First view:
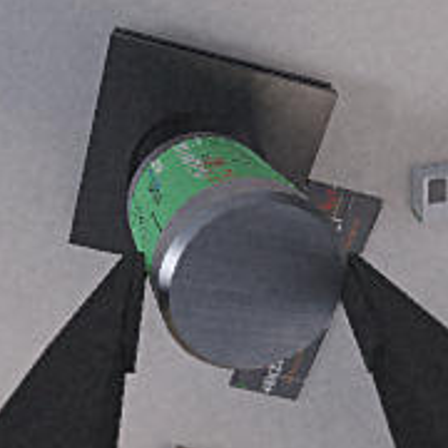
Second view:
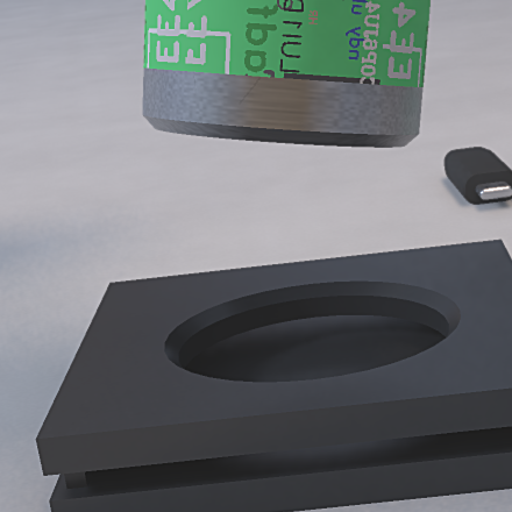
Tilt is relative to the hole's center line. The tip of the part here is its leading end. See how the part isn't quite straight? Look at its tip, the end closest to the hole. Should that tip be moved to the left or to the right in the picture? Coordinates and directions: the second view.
Right
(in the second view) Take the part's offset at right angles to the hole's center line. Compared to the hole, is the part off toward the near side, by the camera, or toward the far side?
Toward the far side, 4.7 mm.
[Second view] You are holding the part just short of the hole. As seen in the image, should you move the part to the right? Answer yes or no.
Yes
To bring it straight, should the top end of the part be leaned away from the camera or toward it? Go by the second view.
Lean it 7.7 degrees toward the camera.
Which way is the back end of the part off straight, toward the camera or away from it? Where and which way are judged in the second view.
Away from the camera, by 7.7°.
